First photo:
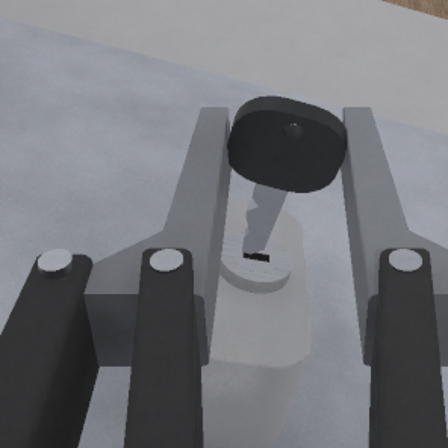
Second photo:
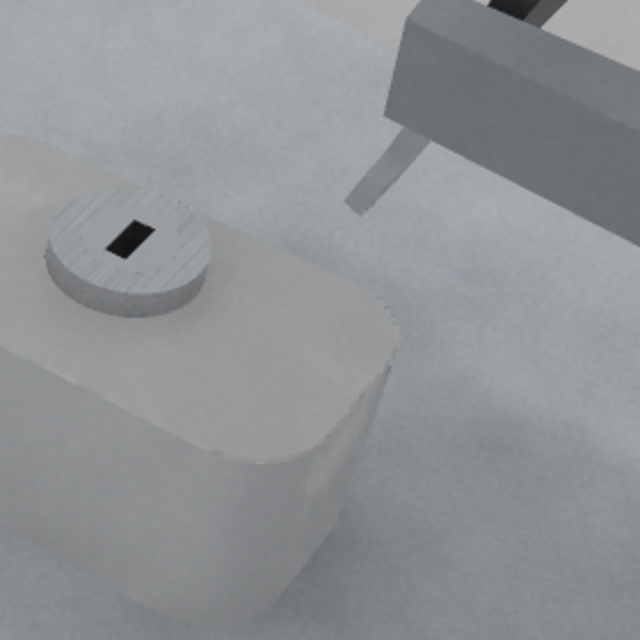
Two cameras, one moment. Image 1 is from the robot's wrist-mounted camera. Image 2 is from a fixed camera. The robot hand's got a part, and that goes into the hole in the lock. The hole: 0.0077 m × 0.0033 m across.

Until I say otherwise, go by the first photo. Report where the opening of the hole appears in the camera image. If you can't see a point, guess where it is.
[256, 256]
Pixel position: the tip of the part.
[247, 248]
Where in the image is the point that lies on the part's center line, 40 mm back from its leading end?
[290, 135]
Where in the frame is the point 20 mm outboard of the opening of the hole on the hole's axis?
[272, 199]
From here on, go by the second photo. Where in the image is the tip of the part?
[356, 205]
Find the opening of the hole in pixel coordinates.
[130, 239]
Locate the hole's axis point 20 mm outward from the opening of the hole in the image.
[155, 113]
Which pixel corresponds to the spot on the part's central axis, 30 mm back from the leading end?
[514, 20]
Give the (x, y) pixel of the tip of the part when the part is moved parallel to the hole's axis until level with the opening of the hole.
[306, 367]
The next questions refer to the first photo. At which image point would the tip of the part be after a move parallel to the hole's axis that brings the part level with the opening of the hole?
[225, 328]
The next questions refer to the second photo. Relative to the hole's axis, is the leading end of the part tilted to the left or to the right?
left
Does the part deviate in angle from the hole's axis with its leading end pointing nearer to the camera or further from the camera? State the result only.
further
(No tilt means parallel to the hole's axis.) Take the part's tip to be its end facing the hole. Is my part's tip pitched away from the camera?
Yes.
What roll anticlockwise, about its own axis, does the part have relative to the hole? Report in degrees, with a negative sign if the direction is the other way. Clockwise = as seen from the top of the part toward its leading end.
-5
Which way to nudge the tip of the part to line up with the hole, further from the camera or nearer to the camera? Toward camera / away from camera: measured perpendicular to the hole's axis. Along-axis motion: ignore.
further
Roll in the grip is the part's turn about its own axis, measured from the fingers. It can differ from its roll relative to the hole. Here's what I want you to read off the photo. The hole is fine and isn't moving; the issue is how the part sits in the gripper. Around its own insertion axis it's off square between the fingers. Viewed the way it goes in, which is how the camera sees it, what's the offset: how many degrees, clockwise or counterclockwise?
8 degrees clockwise
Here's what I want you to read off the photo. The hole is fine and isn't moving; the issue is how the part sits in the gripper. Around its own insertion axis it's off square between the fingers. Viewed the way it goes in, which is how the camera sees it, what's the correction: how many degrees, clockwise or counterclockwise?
8 degrees counterclockwise
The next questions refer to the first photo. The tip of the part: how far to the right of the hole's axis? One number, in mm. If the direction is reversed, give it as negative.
-3
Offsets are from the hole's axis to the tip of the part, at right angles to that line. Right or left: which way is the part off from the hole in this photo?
It's off to the left.
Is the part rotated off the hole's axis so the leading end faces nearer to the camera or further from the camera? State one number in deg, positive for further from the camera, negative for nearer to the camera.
19
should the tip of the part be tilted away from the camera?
no
